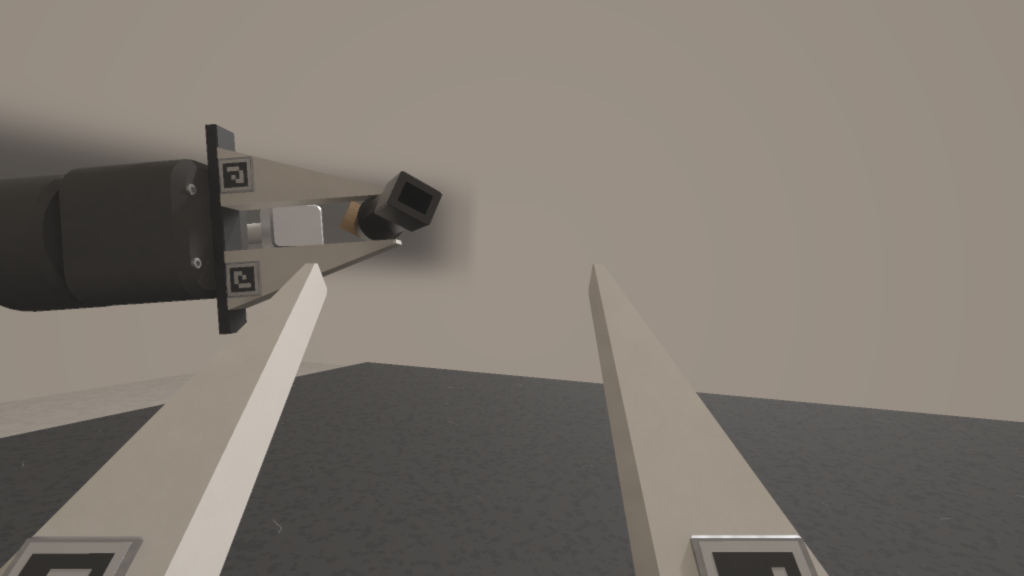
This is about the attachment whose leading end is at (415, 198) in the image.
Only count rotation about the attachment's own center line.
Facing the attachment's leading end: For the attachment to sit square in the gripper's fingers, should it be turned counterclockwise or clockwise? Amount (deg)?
counterclockwise, 27°
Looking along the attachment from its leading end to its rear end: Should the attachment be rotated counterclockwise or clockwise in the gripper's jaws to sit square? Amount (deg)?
counterclockwise, 27°
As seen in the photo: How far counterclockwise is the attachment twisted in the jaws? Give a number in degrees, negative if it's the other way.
-27
